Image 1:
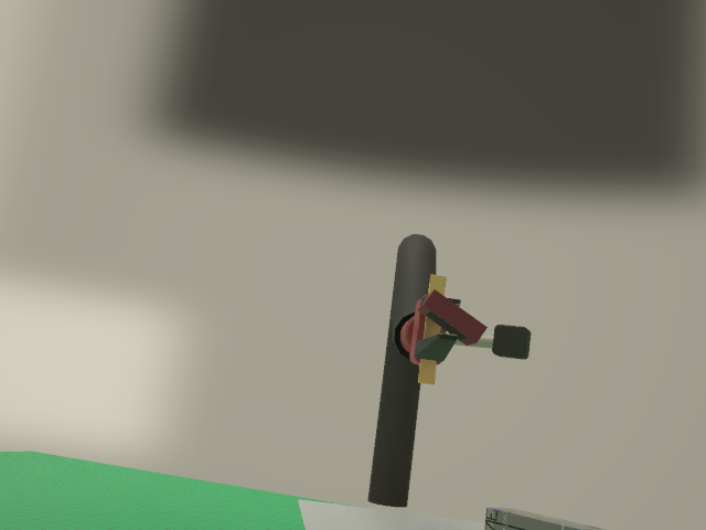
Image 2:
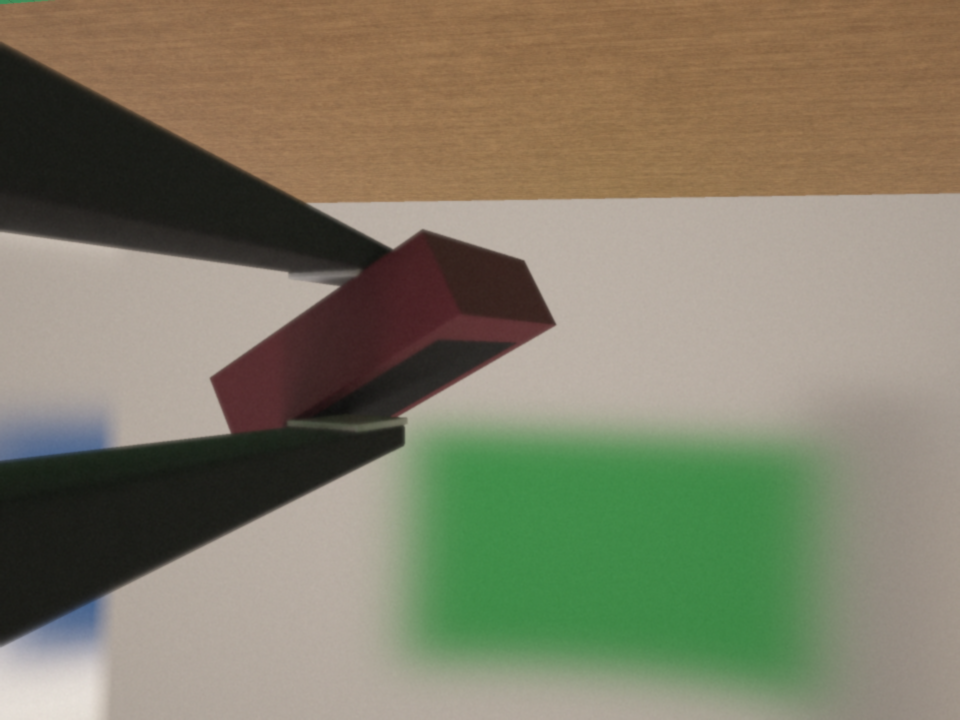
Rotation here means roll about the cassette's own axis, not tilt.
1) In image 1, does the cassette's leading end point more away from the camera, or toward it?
toward
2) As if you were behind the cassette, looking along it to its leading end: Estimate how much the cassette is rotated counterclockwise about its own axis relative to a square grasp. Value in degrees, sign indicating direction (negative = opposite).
28
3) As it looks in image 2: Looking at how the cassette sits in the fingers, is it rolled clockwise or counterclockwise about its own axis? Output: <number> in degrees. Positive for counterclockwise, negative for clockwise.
28
